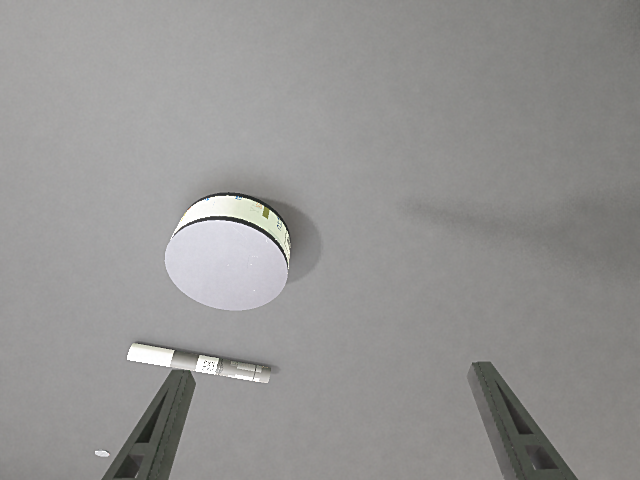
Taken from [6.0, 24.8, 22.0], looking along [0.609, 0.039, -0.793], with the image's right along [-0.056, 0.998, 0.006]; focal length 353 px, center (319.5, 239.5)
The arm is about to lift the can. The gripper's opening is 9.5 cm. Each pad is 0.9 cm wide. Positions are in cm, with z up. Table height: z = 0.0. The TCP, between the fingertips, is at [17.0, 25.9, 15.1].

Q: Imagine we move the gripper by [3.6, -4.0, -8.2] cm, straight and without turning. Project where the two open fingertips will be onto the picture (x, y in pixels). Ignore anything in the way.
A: [174, 280] and [334, 276]

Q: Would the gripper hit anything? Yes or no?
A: No

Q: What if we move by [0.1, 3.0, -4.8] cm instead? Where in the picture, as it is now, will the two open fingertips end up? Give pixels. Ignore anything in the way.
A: [289, 283] and [496, 277]

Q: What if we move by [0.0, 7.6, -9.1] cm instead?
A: [375, 230] and [546, 224]

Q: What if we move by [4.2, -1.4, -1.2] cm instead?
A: [185, 403] and [399, 398]

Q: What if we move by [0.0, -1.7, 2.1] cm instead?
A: [115, 439] and [435, 431]

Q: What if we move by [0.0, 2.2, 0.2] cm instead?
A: [256, 382] and [533, 375]

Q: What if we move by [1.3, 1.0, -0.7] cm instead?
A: [230, 380] and [477, 373]

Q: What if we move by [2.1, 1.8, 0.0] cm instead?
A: [249, 407] and [497, 401]

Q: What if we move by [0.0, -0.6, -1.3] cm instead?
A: [187, 344] and [441, 337]
